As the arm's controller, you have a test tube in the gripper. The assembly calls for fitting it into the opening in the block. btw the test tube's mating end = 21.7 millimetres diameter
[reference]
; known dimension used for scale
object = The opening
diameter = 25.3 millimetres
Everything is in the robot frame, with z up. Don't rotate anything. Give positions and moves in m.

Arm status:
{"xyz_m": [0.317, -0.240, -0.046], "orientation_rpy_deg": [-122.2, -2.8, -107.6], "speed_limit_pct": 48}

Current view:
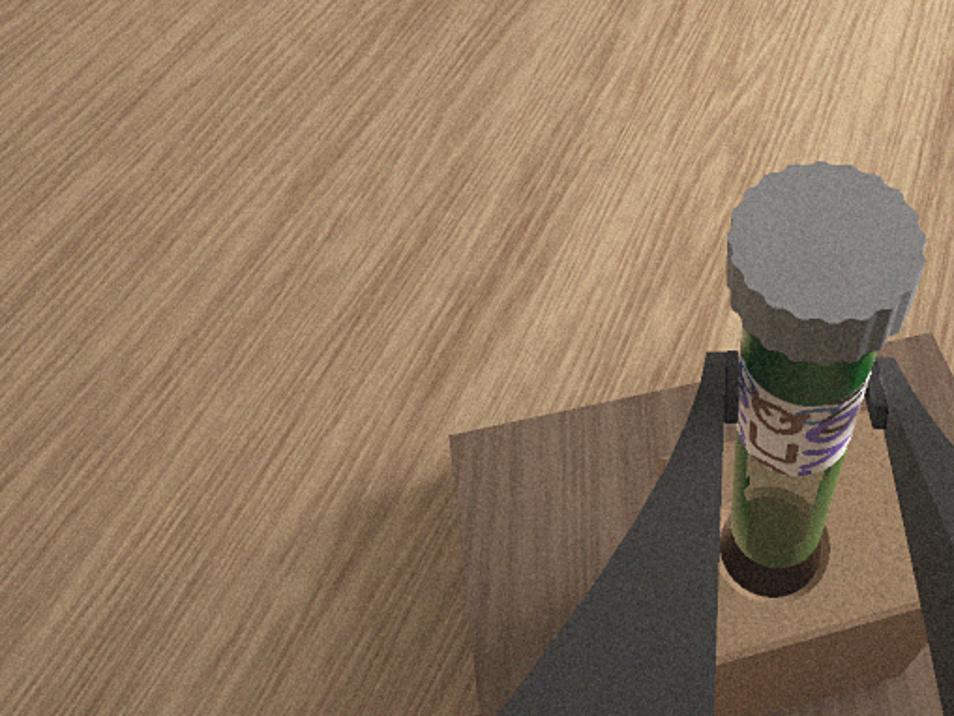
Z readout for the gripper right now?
-0.046
